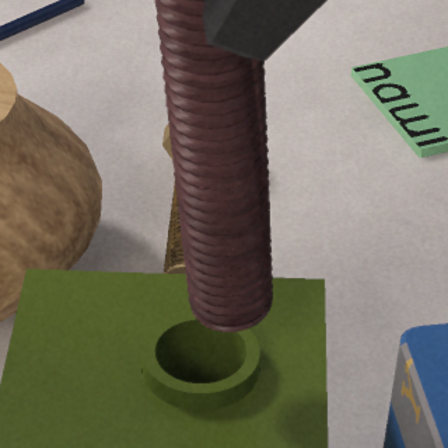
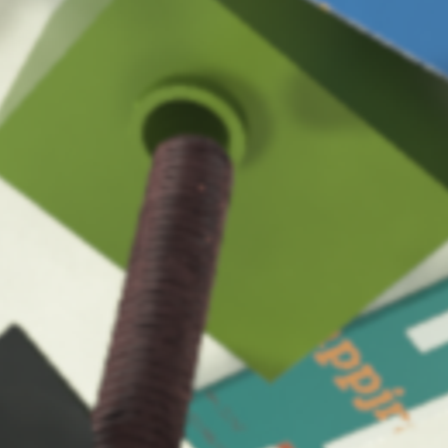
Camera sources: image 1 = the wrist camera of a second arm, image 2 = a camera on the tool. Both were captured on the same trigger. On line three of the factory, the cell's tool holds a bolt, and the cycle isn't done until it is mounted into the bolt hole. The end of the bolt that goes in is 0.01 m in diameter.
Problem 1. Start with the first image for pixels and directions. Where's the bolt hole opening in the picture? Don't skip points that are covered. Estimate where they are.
(200, 350)
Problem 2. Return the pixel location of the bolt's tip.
(231, 302)
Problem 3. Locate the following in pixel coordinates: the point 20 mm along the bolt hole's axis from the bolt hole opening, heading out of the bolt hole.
(201, 222)
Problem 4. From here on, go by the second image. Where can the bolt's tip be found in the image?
(194, 165)
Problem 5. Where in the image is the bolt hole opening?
(186, 138)
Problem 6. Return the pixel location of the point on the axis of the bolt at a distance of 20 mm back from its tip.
(167, 286)
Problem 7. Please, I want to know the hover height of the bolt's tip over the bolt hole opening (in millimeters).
9.0
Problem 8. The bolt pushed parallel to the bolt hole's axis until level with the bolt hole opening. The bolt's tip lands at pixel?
(209, 124)
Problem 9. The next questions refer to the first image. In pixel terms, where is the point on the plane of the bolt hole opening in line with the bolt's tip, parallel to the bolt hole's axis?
(229, 356)
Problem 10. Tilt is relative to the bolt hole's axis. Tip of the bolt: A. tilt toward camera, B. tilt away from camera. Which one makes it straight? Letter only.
A
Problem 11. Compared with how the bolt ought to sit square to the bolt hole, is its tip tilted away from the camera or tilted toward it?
Away from the camera
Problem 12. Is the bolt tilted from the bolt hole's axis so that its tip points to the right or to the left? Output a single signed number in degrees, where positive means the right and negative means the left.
4.0
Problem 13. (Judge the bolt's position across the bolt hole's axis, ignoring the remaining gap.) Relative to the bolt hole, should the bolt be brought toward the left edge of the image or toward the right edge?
It should be brought toward the left edge.
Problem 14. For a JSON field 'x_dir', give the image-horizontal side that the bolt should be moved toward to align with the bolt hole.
left
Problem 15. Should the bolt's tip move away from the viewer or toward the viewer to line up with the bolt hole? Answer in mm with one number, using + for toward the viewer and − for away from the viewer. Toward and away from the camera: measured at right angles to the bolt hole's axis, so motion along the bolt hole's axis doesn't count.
-0.9
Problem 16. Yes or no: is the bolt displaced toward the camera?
Yes
